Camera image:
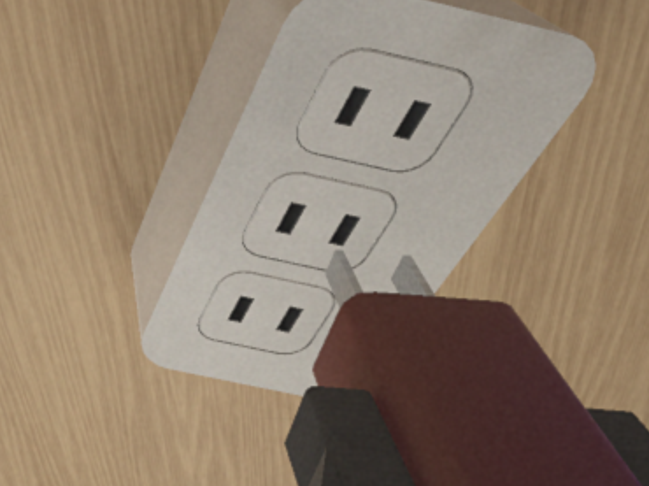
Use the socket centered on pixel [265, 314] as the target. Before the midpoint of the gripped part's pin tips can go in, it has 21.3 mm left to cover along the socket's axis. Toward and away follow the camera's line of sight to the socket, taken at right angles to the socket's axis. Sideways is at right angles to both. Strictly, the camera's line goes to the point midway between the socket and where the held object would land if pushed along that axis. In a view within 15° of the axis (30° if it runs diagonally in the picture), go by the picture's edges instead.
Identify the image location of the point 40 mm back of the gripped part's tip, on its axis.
[463, 449]
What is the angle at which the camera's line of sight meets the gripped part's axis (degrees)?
47°
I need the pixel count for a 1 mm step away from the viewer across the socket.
3.0
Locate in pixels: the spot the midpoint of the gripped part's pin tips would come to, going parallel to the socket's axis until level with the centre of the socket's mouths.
[331, 202]
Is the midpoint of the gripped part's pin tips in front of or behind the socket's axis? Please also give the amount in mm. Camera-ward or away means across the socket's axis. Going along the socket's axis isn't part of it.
In front, 26 mm
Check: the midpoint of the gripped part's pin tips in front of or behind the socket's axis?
In front
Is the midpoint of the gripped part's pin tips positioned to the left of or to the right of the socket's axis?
Right
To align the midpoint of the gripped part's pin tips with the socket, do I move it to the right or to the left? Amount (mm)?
Left, 23 mm
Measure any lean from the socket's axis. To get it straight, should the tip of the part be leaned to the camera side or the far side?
Lean it 2° to the far side.
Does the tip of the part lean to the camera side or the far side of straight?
It leans to the camera side, by 2°.
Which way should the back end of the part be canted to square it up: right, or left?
It should be canted right.
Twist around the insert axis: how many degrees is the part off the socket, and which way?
10°, counterclockwise
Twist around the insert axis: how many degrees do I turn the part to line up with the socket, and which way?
10°, clockwise
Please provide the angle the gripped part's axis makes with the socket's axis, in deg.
3°
